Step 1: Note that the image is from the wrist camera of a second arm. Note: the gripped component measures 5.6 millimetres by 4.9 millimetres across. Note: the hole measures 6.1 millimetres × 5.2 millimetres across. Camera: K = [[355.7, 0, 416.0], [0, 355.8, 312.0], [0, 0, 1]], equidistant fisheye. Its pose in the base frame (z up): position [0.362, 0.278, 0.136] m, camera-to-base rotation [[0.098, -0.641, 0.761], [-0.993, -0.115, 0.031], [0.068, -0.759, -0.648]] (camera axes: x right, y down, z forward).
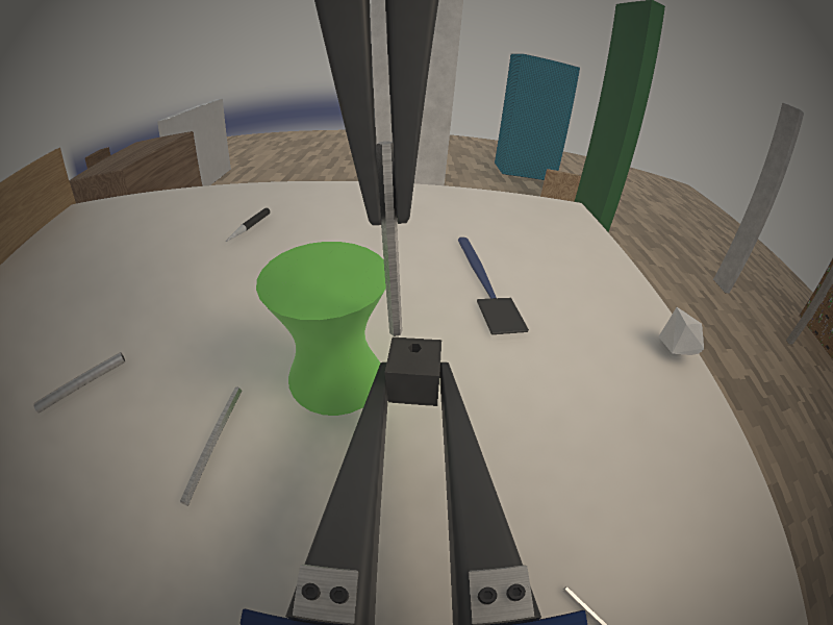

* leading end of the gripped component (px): (396, 332)
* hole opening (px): (414, 347)
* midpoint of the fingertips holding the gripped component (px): (389, 222)
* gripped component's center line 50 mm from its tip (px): (389, 227)
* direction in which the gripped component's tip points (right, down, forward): [0.01, 0.76, 0.65]
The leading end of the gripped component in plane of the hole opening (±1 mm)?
no
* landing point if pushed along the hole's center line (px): (396, 345)
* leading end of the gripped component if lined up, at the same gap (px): (414, 335)
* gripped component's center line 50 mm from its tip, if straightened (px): (389, 227)
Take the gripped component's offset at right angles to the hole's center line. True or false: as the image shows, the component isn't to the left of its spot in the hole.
False
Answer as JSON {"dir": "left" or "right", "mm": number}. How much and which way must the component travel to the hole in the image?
{"dir": "right", "mm": 7.9}
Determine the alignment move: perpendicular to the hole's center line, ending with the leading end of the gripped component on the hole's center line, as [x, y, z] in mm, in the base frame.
[-1.0, -8.1, 0.6]
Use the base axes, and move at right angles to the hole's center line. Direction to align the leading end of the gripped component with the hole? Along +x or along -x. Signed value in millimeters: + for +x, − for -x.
-1.0
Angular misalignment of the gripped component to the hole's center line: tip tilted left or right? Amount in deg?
0.0 deg
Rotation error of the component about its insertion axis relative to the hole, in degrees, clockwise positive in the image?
-20.4
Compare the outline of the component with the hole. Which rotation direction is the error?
Counterclockwise
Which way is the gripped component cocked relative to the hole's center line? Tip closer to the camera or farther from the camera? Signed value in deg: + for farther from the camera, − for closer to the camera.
0.0
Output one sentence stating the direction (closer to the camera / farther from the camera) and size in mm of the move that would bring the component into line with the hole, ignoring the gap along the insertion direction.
Move it 2.2 mm closer to the camera.
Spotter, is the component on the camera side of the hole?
No
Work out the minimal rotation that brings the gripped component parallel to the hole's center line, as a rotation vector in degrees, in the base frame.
[0, 0, 0]
